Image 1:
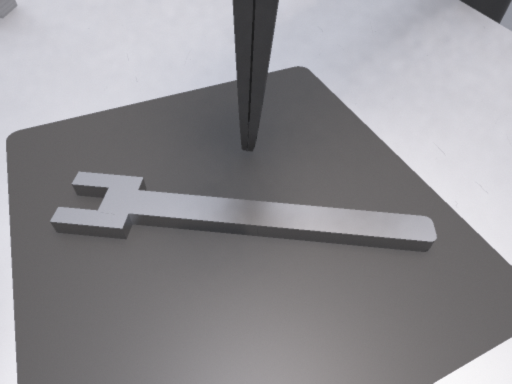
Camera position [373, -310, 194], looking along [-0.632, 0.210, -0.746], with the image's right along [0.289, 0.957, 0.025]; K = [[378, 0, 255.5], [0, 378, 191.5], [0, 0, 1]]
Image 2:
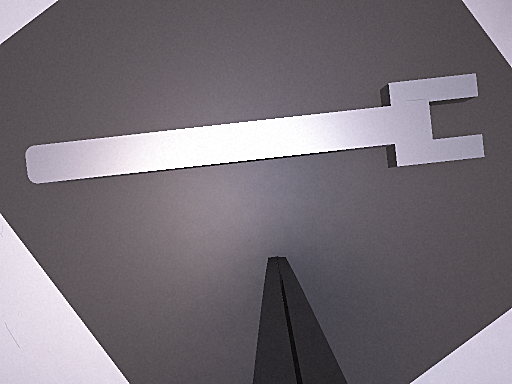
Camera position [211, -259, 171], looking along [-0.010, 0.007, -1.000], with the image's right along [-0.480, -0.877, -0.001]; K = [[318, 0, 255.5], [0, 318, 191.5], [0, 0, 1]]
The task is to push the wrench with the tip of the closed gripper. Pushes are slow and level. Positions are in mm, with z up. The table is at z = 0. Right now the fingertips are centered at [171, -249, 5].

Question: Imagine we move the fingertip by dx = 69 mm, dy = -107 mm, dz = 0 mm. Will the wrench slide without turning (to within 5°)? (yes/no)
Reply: no
